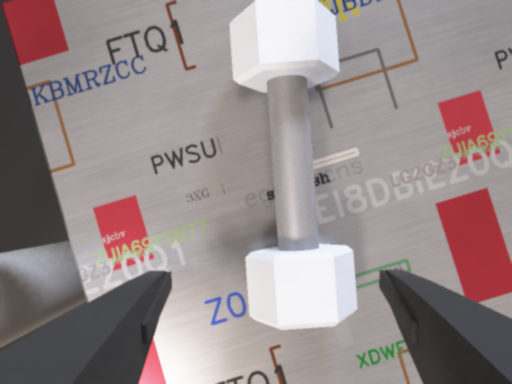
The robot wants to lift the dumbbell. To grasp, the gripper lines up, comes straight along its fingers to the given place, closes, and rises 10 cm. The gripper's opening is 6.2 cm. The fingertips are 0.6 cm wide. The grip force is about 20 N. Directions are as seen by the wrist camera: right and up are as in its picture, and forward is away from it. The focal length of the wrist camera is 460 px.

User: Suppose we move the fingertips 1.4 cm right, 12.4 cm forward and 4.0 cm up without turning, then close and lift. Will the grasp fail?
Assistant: Yes.
